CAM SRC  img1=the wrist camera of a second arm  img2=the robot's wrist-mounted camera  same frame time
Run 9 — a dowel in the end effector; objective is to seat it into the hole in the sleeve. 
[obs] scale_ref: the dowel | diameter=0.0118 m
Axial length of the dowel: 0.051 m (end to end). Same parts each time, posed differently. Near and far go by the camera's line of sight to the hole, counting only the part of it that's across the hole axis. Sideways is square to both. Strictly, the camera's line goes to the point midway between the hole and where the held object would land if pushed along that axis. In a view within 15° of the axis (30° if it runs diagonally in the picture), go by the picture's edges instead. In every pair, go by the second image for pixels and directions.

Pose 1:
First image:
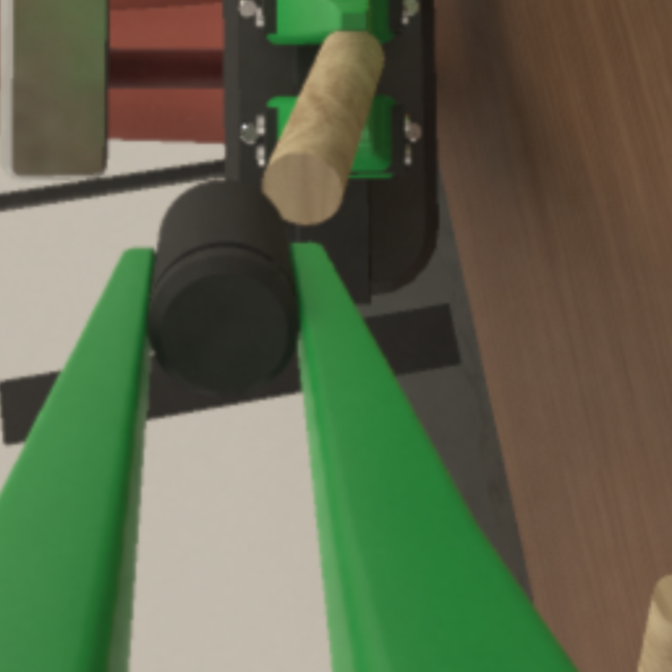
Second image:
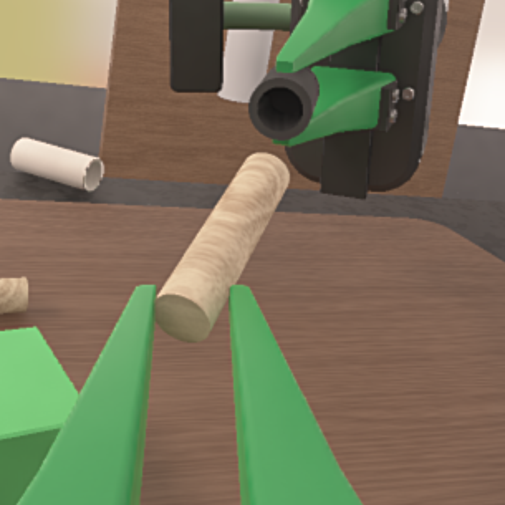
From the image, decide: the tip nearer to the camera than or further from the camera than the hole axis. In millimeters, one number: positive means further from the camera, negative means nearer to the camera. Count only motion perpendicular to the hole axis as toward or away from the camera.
11.0
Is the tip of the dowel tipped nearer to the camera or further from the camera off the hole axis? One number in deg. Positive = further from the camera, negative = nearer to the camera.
-17
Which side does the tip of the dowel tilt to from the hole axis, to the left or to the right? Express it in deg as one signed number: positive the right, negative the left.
3
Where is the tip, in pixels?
(266, 173)
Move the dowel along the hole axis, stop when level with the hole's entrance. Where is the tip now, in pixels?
(276, 152)
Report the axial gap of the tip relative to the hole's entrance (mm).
17.8

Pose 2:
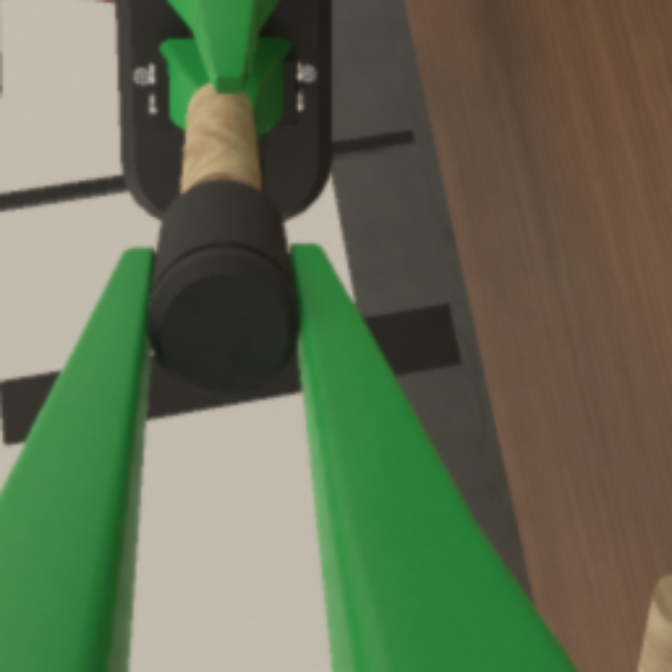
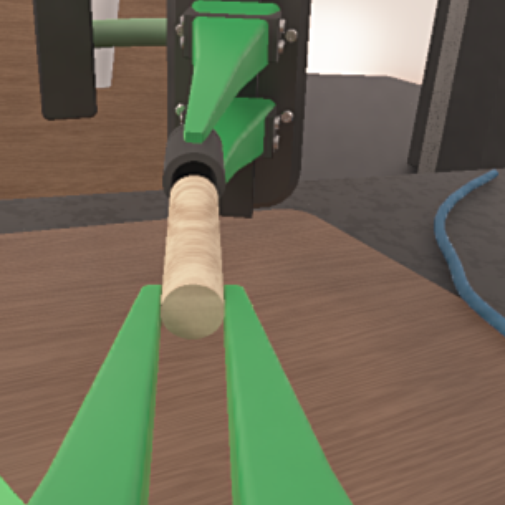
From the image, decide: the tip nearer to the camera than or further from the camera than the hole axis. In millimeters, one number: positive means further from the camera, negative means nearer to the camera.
0.0
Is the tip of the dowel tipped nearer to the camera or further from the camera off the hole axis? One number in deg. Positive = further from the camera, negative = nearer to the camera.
0
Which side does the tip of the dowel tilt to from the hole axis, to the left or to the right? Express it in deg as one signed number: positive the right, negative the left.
0
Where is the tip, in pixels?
(193, 198)
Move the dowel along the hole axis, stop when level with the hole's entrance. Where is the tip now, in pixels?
(194, 182)
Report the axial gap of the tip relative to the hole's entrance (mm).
10.0

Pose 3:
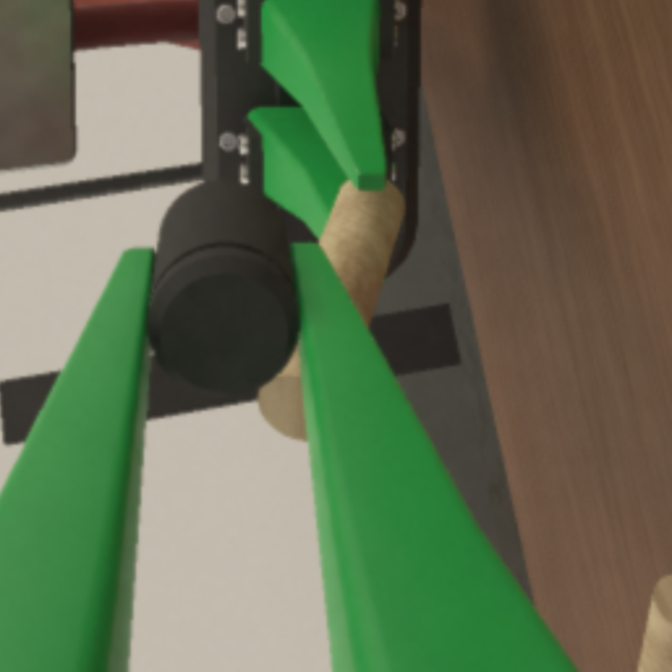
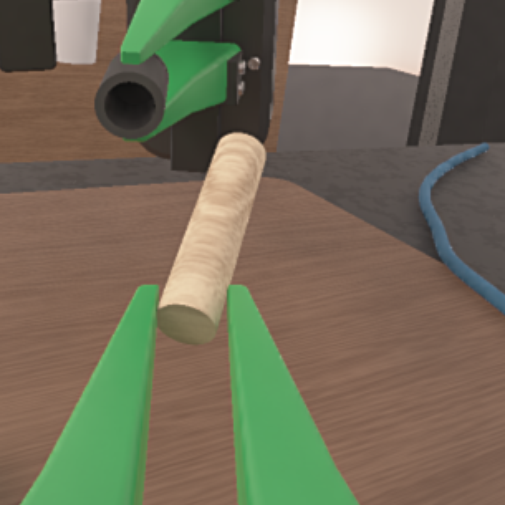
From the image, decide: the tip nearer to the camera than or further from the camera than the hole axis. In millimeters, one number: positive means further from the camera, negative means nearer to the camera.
9.1
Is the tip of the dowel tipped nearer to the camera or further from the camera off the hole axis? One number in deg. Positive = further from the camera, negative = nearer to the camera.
-20
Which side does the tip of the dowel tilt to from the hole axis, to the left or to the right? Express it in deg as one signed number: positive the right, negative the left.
14
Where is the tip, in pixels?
(241, 152)
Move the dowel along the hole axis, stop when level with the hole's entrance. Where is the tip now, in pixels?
(240, 147)
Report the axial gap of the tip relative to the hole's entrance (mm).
3.9

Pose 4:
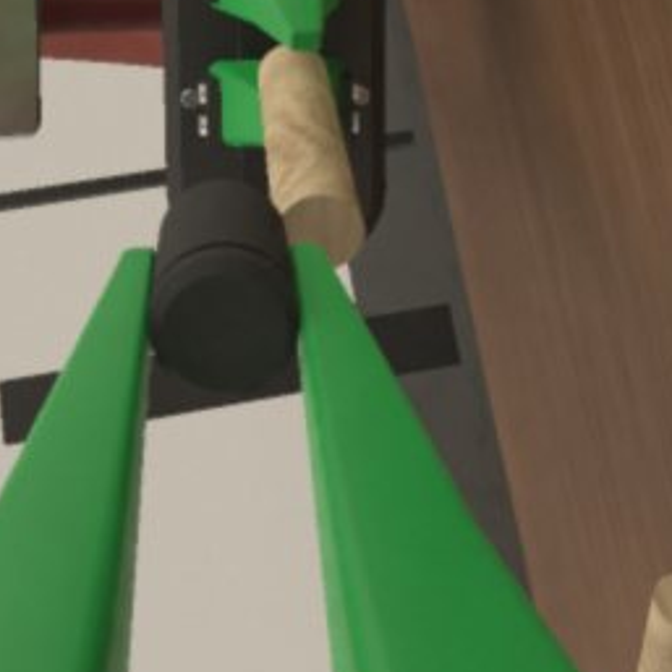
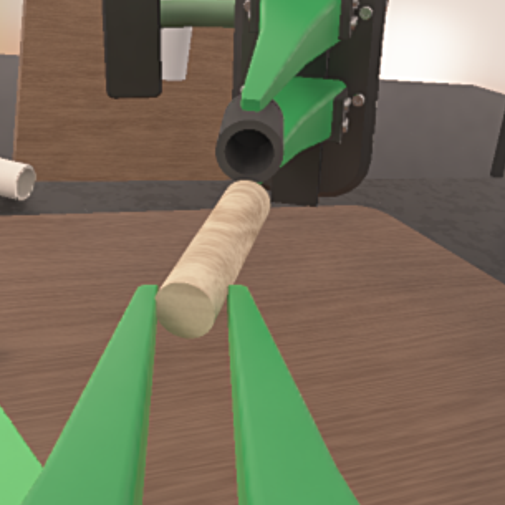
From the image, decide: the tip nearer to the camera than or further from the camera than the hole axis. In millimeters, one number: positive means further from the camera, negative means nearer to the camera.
12.8
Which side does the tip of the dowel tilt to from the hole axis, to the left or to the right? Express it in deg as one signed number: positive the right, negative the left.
10
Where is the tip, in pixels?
(246, 202)
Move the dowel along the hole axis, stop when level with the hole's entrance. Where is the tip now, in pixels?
(247, 200)
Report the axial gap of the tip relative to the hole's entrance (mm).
1.2
